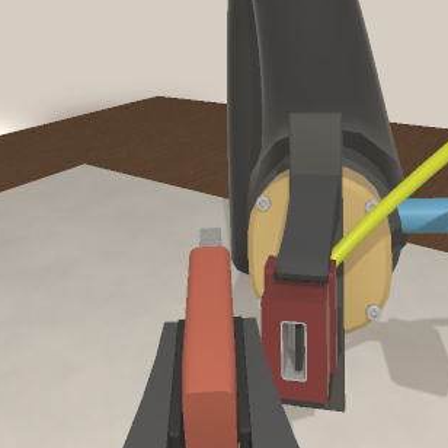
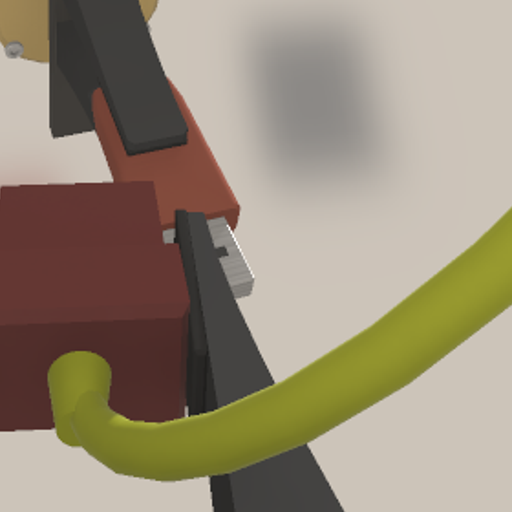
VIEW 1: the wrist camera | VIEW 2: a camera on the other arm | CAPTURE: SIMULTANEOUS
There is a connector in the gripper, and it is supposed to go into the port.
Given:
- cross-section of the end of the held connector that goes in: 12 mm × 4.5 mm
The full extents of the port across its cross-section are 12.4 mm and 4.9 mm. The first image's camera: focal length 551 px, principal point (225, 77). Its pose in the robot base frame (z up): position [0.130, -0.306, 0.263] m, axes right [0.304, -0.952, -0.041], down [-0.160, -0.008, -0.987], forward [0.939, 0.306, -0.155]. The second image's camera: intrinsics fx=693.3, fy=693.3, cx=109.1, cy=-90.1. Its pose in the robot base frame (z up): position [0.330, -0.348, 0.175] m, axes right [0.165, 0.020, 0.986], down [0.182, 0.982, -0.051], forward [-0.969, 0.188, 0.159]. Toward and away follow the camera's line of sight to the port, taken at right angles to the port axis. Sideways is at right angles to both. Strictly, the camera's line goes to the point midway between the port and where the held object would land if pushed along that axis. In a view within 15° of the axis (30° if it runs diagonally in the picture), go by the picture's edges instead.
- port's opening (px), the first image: (293, 351)
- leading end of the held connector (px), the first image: (211, 251)
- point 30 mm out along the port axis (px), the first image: (275, 446)
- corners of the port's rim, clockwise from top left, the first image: (282, 322), (304, 324), (305, 380), (283, 377)
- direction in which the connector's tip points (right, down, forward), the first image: [-0.02, -0.27, 0.96]
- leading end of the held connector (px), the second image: (219, 296)
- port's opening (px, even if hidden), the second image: (78, 225)
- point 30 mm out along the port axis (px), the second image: (76, 111)
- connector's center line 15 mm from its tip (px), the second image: (184, 216)
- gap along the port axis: 3.3 mm
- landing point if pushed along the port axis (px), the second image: (223, 314)
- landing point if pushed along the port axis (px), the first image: (215, 246)

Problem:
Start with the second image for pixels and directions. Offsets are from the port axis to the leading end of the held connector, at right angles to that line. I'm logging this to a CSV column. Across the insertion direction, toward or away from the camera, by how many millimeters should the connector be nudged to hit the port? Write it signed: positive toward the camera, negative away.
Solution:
20.1

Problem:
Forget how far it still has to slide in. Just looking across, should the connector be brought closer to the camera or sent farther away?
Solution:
closer

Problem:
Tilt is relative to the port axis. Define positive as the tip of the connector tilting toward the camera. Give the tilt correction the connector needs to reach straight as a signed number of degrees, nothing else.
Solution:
15

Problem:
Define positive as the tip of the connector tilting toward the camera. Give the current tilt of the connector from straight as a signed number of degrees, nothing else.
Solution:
-15

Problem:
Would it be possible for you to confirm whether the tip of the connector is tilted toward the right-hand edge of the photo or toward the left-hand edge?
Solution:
It is tilted toward the right-hand edge.

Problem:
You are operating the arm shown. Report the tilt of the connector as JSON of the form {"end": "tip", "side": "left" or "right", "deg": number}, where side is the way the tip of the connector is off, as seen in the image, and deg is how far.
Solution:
{"end": "tip", "side": "right", "deg": 11}

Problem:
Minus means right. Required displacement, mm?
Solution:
19.7 mm

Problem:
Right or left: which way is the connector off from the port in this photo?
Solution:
It's off to the right.
